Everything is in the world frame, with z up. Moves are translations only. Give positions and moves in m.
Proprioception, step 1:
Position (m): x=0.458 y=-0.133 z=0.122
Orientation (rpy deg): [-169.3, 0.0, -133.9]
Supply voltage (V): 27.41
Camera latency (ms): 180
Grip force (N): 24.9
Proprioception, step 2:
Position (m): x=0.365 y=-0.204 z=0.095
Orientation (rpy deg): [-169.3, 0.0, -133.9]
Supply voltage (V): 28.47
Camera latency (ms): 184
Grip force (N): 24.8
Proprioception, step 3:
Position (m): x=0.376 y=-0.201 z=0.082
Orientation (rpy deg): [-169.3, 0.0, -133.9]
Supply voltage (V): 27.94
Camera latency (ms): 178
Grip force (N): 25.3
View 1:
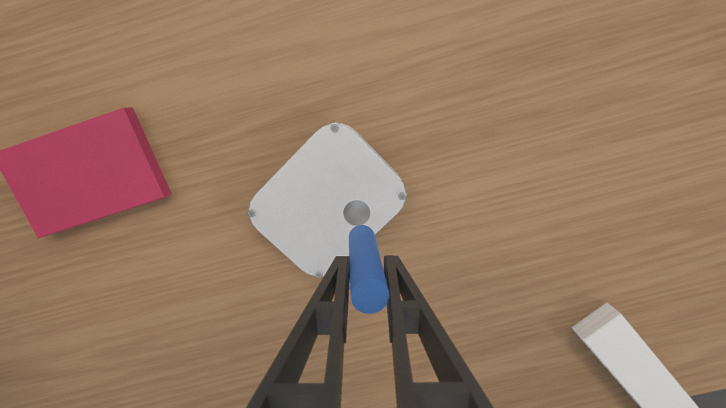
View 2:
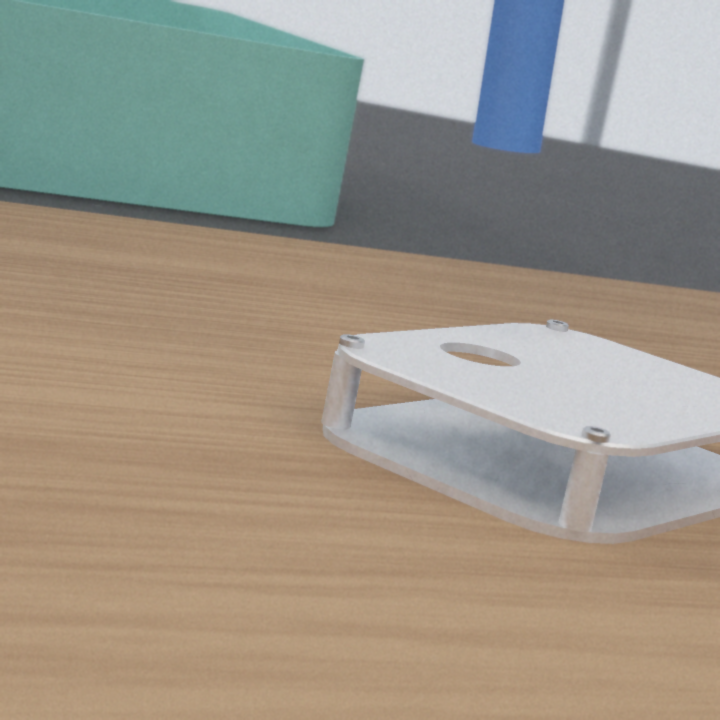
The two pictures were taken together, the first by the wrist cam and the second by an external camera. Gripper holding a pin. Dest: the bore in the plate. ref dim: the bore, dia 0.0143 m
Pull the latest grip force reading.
25.3 N

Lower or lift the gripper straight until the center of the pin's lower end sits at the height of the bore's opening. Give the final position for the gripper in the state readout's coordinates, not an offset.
x=0.376 y=-0.201 z=0.046

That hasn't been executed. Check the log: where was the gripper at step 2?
x=0.365 y=-0.204 z=0.095
